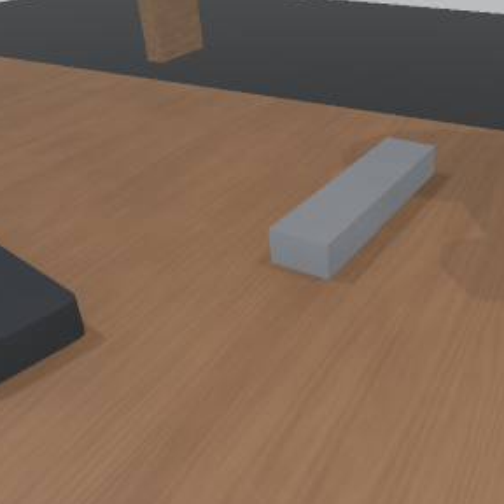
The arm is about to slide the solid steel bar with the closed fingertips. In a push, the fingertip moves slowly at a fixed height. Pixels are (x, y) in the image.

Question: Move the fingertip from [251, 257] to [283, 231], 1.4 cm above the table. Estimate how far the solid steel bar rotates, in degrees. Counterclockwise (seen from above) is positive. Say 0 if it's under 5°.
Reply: 0
